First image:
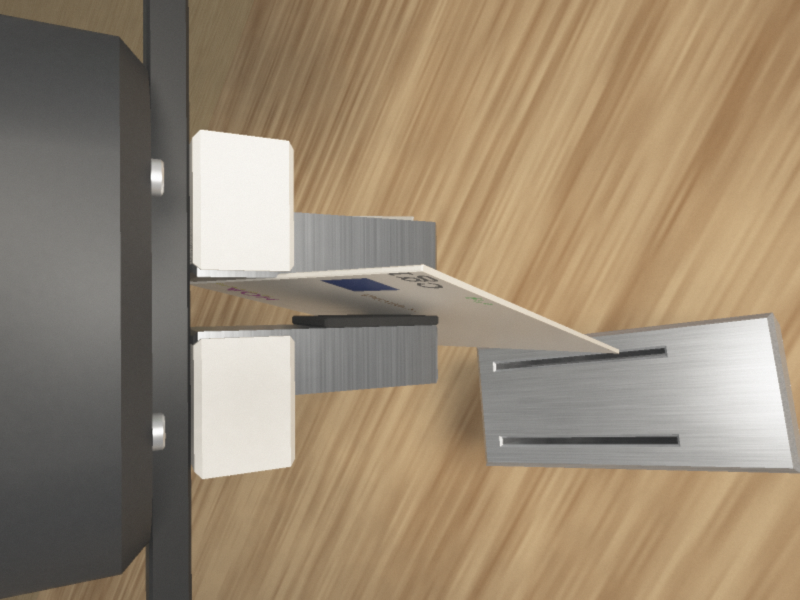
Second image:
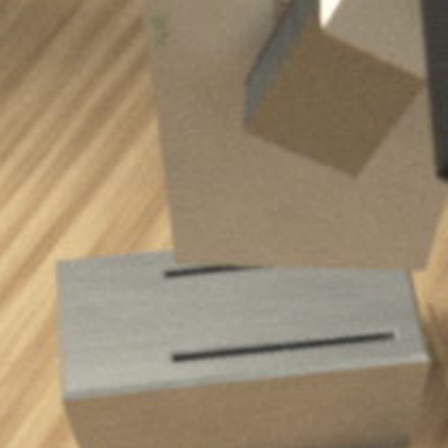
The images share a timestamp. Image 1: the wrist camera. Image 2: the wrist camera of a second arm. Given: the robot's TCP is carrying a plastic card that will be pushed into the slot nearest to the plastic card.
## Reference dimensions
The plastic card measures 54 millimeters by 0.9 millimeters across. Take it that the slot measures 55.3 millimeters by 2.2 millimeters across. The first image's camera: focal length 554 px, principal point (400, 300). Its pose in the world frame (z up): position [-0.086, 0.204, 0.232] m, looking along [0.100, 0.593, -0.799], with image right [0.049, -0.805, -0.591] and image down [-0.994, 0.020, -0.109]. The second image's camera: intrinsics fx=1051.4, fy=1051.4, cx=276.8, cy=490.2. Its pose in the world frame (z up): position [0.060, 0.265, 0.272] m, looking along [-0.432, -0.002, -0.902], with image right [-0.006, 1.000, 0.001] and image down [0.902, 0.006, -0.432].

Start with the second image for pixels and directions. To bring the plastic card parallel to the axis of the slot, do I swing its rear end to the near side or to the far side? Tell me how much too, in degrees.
far side, 5 degrees
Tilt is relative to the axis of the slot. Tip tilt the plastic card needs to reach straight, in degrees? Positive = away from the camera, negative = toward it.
-5°
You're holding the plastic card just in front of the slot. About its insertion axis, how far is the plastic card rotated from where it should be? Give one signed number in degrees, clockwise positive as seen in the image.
+8°
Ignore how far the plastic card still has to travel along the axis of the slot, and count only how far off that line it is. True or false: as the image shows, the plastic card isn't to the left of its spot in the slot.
True
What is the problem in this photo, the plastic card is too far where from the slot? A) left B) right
B
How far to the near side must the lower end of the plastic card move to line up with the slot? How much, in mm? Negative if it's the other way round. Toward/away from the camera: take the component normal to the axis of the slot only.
-2.4
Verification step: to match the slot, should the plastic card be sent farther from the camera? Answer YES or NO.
YES
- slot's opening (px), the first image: (572, 359)
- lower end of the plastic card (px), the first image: (518, 347)
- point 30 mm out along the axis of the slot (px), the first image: (535, 357)
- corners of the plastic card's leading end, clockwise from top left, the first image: (441, 342), (613, 349), (613, 353), (441, 345)
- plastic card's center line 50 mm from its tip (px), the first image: (414, 316)
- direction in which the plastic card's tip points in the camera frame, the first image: [0.60, 0.20, 0.77]
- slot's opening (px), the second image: (284, 345)
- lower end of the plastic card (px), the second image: (300, 266)
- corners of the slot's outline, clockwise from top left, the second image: (173, 353), (394, 329), (395, 337), (174, 360)
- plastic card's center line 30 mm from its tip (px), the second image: (307, 179)
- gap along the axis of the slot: 34.2 mm
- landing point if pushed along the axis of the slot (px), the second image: (297, 353)
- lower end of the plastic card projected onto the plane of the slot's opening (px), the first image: (562, 351)
